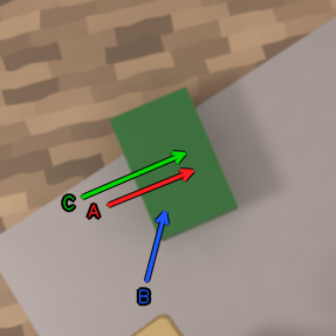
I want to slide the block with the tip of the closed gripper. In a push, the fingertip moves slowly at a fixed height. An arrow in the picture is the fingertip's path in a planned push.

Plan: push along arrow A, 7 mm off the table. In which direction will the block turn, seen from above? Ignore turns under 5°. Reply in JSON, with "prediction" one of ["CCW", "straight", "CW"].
{"prediction": "CCW"}

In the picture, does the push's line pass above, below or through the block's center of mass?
Below it

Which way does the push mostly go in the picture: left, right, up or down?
right

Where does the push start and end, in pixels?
From (109, 204) to (191, 171)
